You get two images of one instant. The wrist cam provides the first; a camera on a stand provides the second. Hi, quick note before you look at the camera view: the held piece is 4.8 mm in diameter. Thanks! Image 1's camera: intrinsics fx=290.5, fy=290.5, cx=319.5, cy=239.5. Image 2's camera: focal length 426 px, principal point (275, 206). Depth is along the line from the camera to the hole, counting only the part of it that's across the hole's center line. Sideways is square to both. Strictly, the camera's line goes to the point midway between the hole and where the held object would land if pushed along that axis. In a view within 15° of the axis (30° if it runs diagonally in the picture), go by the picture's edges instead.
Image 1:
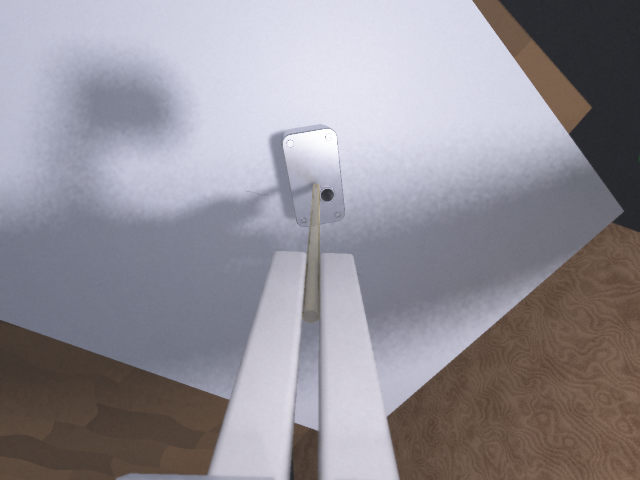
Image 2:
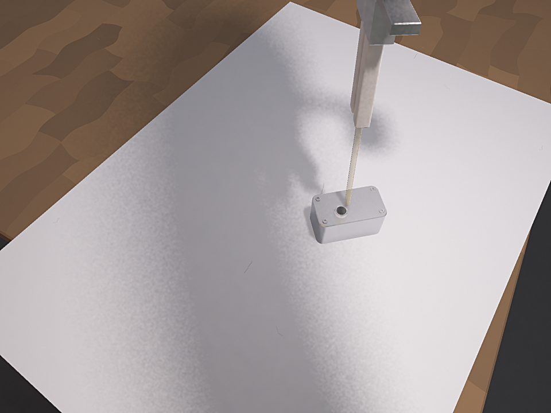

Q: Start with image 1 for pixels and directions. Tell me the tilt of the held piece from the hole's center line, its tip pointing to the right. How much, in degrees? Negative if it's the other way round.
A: 7

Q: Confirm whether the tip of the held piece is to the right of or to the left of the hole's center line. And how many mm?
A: 4 mm left

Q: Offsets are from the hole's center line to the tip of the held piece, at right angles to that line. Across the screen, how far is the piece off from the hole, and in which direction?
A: 4 mm to the left

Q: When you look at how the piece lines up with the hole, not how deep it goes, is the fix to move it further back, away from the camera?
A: Yes

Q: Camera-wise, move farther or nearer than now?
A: Farther
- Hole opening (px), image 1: (327, 195)
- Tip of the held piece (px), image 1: (316, 186)
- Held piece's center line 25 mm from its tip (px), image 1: (315, 199)
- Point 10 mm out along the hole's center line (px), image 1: (329, 199)
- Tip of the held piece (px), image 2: (346, 202)
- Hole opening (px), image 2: (341, 210)
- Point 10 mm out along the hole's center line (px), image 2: (342, 204)
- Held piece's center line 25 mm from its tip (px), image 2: (349, 183)
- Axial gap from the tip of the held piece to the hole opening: 0 mm
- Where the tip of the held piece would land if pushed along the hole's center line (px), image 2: (346, 203)
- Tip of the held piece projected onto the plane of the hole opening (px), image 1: (316, 186)

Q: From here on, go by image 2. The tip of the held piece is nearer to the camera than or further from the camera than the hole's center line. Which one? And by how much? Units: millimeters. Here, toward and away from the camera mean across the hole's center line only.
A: 9 mm further

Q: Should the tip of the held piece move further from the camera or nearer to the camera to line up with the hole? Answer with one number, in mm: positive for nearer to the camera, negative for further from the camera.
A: 9
